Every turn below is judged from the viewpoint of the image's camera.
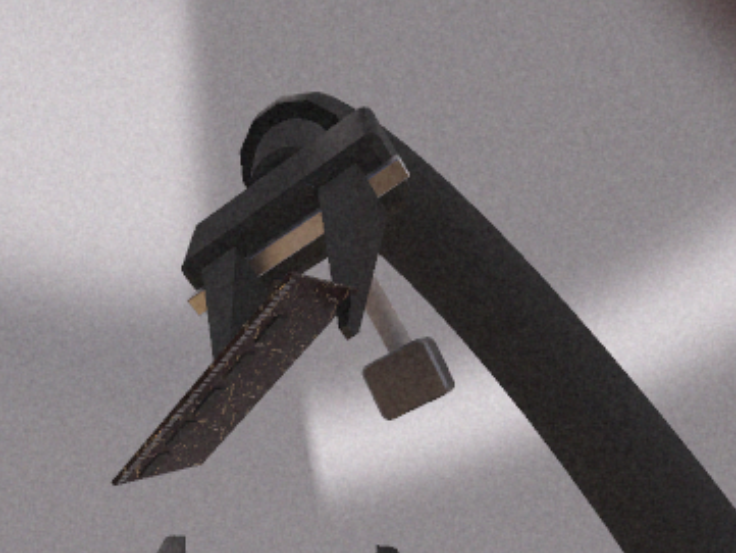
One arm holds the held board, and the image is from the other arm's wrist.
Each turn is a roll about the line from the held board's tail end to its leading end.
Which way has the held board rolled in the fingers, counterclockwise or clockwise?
counterclockwise

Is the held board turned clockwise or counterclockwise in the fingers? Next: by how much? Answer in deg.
16.2 degrees counterclockwise
